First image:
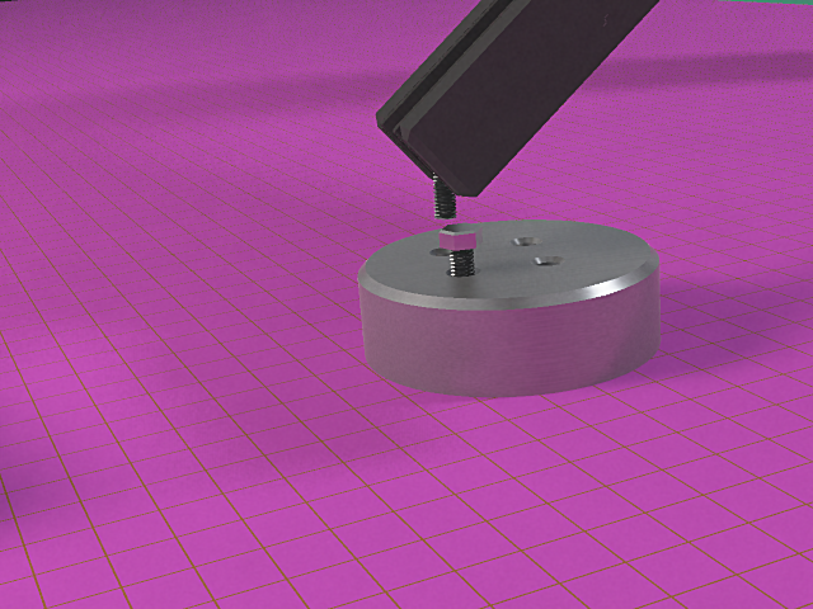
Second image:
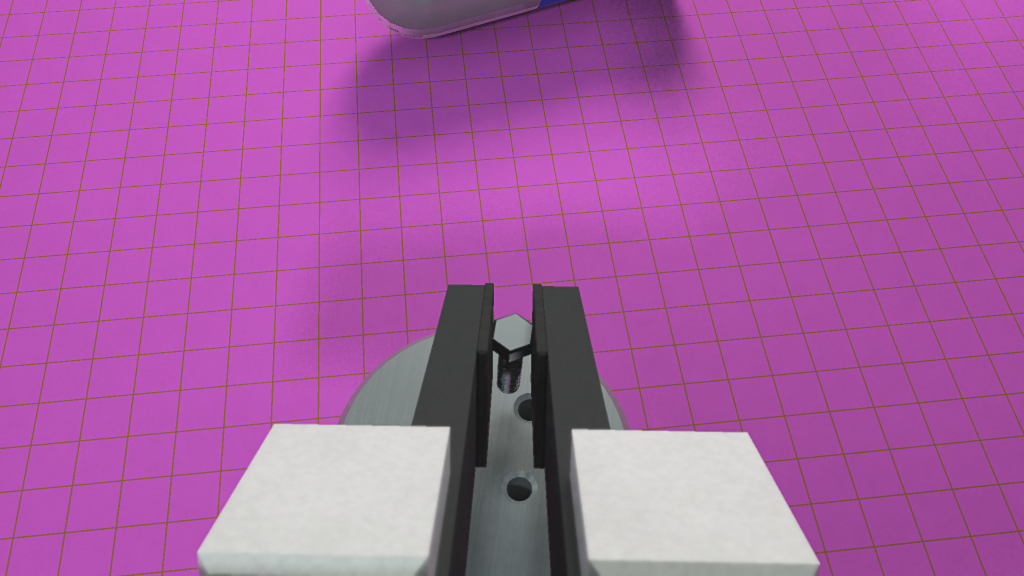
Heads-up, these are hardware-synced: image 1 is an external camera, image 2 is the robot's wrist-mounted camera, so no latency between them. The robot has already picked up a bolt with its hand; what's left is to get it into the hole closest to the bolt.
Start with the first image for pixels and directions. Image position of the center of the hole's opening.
(445, 251)
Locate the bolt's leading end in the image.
(445, 217)
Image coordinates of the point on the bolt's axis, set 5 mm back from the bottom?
(444, 188)
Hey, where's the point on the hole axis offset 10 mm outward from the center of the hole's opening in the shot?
(441, 195)
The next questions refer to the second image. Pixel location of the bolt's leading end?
(508, 383)
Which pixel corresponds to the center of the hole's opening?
(530, 407)
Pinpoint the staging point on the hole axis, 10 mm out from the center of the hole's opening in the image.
(531, 380)
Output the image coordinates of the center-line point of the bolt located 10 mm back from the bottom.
(510, 356)
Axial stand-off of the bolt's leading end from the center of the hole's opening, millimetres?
7 mm
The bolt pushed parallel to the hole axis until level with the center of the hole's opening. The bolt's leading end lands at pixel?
(508, 403)
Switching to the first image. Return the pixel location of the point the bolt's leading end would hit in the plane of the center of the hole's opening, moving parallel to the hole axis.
(448, 257)
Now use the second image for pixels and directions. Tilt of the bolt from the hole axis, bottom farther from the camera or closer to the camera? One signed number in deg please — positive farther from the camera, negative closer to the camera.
3
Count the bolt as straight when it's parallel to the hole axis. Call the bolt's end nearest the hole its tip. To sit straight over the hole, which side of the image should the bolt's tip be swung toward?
Right
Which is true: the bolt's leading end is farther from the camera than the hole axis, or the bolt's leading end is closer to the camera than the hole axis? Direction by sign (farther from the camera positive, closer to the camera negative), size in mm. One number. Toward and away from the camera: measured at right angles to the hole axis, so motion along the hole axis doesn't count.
1
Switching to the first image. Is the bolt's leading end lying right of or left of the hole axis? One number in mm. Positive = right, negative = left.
0
